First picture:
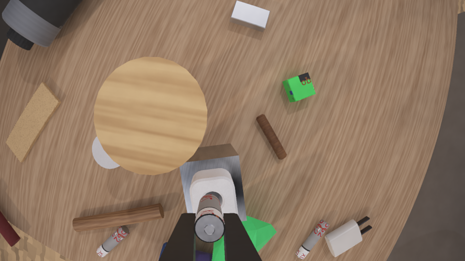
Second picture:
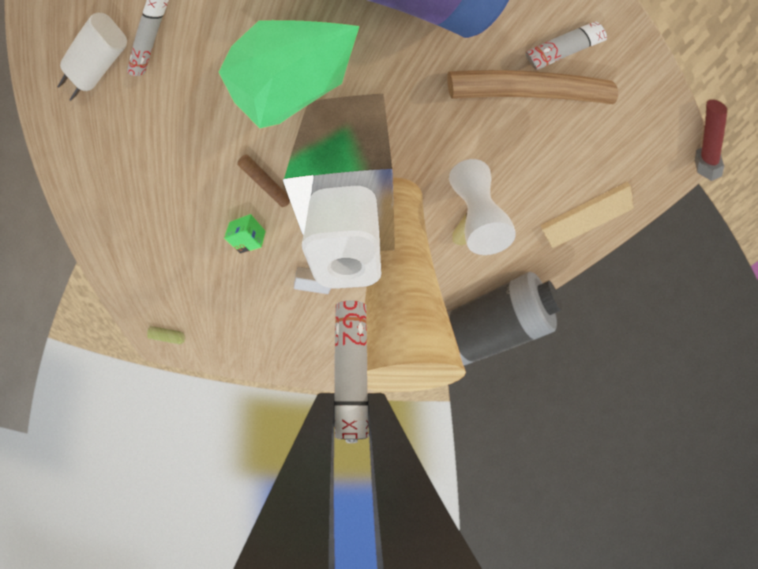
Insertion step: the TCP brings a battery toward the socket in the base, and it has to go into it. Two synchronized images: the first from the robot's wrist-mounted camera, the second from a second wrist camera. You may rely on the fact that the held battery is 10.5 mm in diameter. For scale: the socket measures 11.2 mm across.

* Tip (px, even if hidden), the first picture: [209, 204]
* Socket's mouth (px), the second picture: [346, 269]
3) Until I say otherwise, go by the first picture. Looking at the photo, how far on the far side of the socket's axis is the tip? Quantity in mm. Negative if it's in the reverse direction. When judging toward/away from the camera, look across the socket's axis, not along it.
-3.1
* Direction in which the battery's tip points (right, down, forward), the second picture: [-0.03, -0.93, 0.37]
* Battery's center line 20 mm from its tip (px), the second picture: [350, 363]
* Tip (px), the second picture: [350, 304]
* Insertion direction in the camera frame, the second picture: [-0.04, -0.86, 0.51]
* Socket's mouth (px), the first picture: [212, 201]
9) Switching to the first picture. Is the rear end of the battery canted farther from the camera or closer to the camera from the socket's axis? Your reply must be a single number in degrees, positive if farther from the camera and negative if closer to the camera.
-9
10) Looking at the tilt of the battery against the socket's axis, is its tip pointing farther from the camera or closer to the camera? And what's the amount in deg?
9 deg farther
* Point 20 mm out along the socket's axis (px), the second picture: [345, 320]
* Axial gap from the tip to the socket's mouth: 12.7 mm
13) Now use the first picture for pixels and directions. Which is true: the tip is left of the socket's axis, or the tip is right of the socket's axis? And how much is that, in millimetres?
1.7 mm left
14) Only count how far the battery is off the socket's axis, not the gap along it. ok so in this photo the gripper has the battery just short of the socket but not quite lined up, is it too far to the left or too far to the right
too far to the left
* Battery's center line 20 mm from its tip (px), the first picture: [209, 213]
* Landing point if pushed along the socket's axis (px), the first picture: [209, 196]
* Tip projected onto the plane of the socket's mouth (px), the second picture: [351, 273]
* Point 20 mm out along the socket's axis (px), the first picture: [213, 215]
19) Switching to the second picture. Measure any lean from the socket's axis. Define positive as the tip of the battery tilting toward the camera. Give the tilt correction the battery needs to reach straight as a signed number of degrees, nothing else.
-9
